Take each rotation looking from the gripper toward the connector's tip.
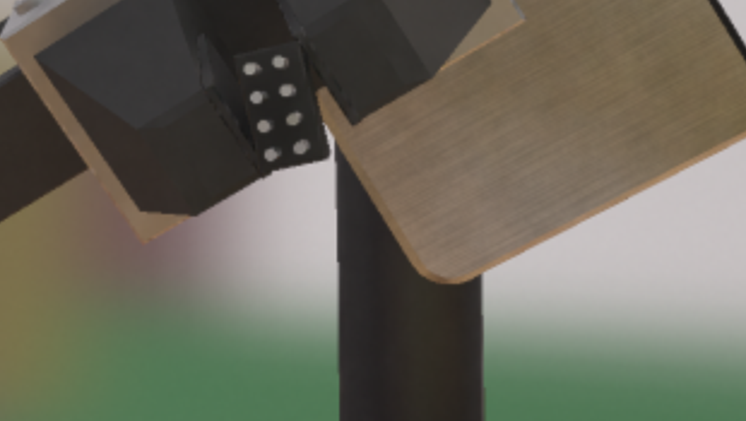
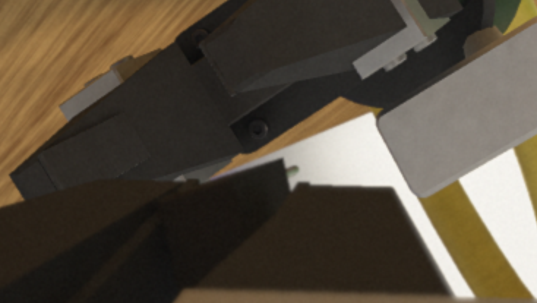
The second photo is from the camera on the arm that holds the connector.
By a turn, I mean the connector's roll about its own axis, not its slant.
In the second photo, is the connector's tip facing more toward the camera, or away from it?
Away
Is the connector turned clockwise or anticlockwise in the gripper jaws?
Anticlockwise
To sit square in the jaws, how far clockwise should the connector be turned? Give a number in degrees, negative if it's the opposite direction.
18.2
